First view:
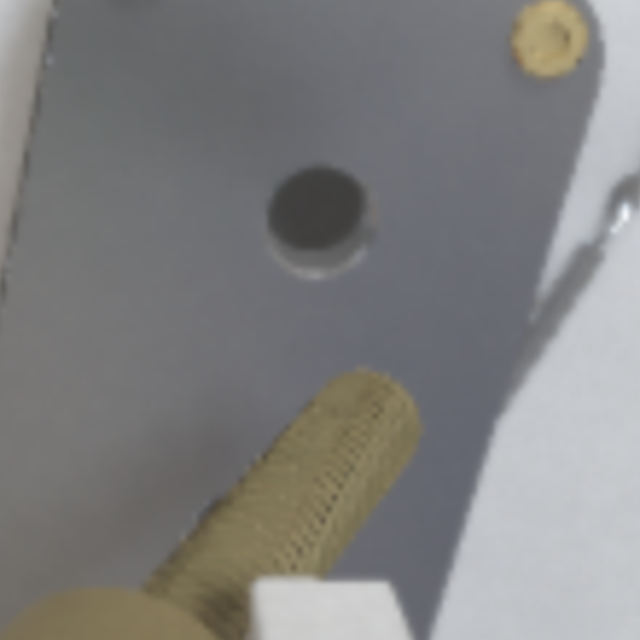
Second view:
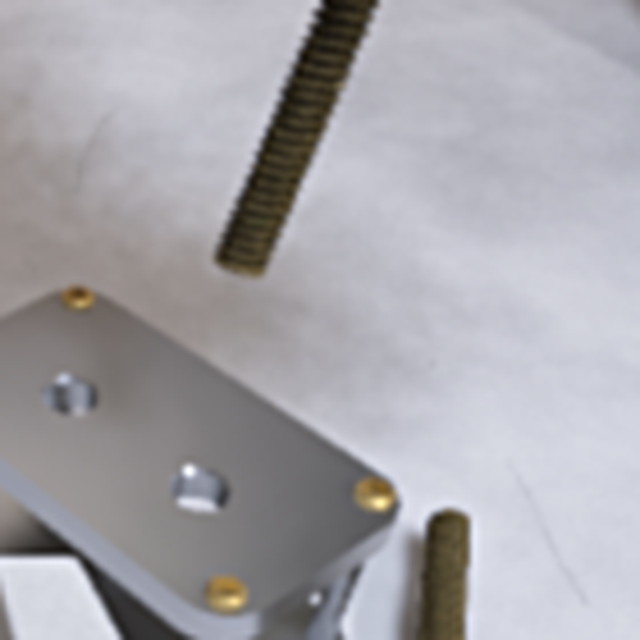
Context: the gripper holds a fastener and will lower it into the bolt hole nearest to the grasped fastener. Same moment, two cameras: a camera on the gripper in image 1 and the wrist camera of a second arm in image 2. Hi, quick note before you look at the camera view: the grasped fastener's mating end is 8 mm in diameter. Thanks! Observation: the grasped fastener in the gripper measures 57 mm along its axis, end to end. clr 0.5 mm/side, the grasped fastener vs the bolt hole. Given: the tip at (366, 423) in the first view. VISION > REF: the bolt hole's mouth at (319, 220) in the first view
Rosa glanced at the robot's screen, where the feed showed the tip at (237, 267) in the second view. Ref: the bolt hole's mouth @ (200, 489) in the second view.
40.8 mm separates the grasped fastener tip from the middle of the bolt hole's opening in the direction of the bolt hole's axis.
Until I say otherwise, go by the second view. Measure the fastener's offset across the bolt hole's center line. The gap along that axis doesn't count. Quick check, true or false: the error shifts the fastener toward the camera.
False
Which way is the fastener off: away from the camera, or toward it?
away
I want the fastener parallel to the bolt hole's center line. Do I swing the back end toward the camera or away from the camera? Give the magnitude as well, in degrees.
19 degrees toward
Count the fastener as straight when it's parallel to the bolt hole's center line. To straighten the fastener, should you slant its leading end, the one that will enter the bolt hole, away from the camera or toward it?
away
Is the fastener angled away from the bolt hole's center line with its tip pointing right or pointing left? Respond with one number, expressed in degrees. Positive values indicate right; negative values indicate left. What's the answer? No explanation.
-10
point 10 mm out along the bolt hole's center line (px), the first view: (330, 255)
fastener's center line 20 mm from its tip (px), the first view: (283, 525)
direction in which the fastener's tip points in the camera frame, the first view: [0.36, -0.43, 0.83]
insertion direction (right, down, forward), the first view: [0.00, -0.48, 0.88]
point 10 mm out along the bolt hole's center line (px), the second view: (211, 442)
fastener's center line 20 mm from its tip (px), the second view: (298, 122)
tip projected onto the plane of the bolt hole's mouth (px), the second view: (187, 481)
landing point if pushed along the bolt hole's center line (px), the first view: (315, 250)
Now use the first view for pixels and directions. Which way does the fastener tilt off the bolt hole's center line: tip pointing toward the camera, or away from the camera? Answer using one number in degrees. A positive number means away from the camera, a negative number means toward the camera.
9
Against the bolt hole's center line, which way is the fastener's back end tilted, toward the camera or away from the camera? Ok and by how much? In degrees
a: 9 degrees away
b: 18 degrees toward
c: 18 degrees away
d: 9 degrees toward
d
